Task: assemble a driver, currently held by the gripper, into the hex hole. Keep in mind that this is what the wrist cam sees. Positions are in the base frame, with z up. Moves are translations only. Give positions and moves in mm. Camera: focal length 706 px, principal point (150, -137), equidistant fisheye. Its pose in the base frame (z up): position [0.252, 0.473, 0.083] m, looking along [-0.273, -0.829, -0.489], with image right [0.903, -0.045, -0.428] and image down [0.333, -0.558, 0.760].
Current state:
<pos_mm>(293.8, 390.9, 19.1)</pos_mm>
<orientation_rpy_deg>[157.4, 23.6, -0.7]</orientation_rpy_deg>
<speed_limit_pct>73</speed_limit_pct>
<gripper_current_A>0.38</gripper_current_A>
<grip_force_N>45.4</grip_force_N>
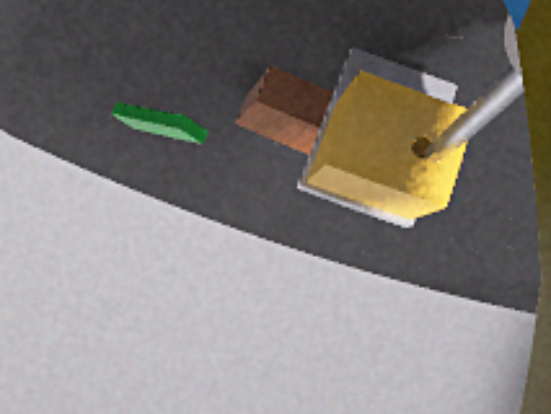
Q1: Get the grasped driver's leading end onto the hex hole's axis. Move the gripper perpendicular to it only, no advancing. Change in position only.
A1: (-3.4, 0.0, -1.8)

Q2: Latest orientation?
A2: [157.4, 23.6, -0.7]
